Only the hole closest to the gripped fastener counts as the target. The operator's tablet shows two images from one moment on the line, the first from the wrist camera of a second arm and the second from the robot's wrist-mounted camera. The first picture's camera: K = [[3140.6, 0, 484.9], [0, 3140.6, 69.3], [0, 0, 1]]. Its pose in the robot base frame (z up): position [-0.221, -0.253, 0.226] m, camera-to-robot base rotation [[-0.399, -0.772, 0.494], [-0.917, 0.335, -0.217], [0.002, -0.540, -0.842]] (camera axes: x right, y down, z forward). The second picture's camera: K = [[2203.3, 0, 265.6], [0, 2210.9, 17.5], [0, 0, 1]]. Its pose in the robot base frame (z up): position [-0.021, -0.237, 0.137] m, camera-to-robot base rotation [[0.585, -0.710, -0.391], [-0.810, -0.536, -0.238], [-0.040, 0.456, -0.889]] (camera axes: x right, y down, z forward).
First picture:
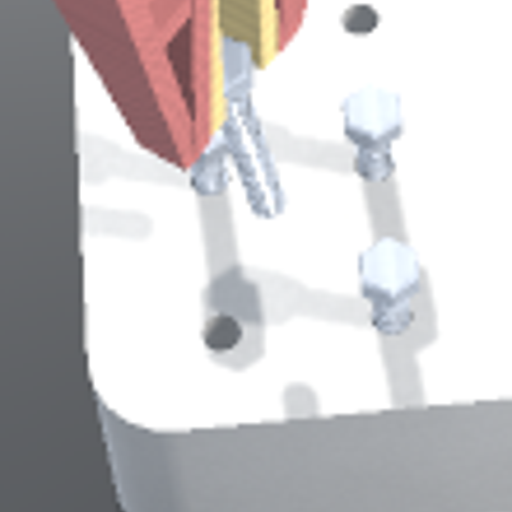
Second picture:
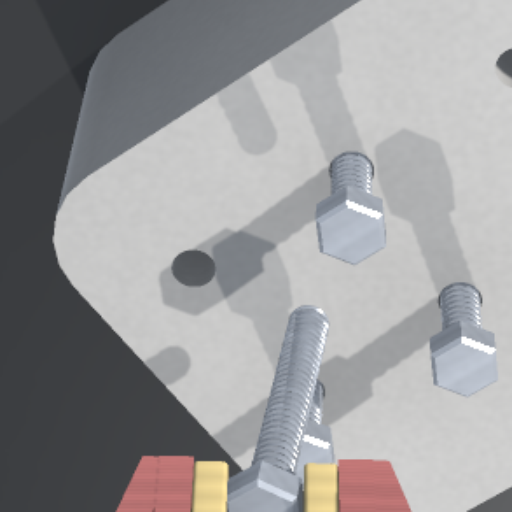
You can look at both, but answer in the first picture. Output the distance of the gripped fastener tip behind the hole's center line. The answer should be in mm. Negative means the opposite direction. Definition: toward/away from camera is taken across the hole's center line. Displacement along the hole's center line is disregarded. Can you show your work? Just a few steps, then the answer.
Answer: The first picture: tip at (268, 203), hole at (221, 333)
The second picture: tip at (309, 321), hole at (193, 268)
Let g be the gap along the axis, d the offset away from the first picture's camera, and s the offset to the right in the first picture
s ≈ 5.2 mm
In the first picture it looks 9.8 mm out along the axis: 0.47 g + 0.88 d - 0.02 s = 9.8
In the second picture it looks 2.7 mm out along the axis: 0.56 g - 0.6 d + 0.57 s = 2.7
Solving: g = 7.4 mm, d = 7.3 mm
Answer: 7.3

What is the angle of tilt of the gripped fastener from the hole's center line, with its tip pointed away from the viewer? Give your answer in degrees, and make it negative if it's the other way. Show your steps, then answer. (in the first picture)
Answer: Tip at (268, 203)
20 mm back along its center line: (225, 84)
If it were straight, that would be at (254, 69)
The difference has a component of 9.5 px toward the viewer
At about 11.13 px/mm, that's 9.5 / 11.13 = 0.9 mm
Its tail end leans asin(0.9 / 20) = 3° that way, so its tip points away from the viewer
Answer: 3

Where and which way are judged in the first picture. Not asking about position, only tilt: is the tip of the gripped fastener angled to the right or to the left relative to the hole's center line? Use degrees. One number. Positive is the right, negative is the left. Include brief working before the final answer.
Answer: Tip at (268, 203)
20 mm back along its center line: (225, 84)
If it were straight, that would be at (254, 69)
The difference has a component of 30.2 px to the left
At about 13.28 px/mm, that's 30.2 / 13.28 = 2.3 mm
Its tail end leans asin(2.3 / 20) = 7° that way, so its tip points to the right
Answer: 7

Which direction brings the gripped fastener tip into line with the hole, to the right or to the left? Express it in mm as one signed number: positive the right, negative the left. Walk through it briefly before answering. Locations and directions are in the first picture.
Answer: Tip at (268, 203), hole at (221, 333)
Gap along the axis ≈ 7.4 mm
Pushed straight in, it lands at (273, 247)
Its miss has a component of 63.2 px to the right
Scale that way ≈ 12.2 px/mm
Offset = 63.2 / 12.2 = 5.2 mm
Answer: -5.2
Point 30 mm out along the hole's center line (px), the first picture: (193, 141)
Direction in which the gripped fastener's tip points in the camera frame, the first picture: [0.10, 0.49, 0.87]
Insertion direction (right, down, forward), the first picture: [0.00, 0.54, 0.84]
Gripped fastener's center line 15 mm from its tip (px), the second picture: (280, 440)
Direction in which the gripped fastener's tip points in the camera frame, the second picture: [0.15, -0.40, 0.91]
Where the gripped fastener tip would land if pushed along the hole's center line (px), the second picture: (311, 264)

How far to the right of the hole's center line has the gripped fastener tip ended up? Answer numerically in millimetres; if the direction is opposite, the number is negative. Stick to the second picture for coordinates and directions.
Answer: 8.8

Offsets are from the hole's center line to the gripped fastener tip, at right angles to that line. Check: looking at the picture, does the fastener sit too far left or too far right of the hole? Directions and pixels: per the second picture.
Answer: Too far right

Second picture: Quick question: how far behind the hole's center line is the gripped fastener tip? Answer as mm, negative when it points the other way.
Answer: -1.2

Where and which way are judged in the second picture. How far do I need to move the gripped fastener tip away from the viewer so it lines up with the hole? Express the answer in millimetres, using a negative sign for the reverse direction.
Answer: 1.2
